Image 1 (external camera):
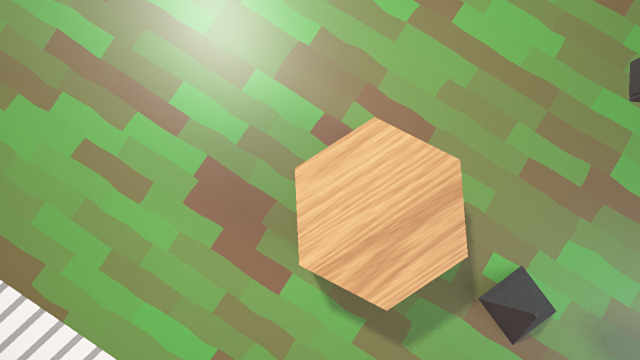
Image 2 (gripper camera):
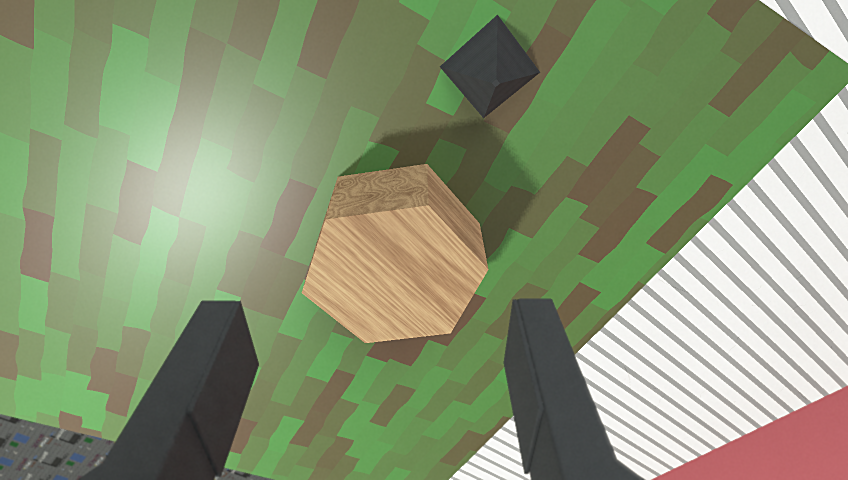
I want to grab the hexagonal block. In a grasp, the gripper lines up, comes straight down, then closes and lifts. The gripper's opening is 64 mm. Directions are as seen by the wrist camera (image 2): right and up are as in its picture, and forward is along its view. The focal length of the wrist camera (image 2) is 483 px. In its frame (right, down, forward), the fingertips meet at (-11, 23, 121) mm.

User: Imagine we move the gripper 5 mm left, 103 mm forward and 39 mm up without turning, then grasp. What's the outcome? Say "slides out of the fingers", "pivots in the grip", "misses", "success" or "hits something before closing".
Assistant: hits something before closing
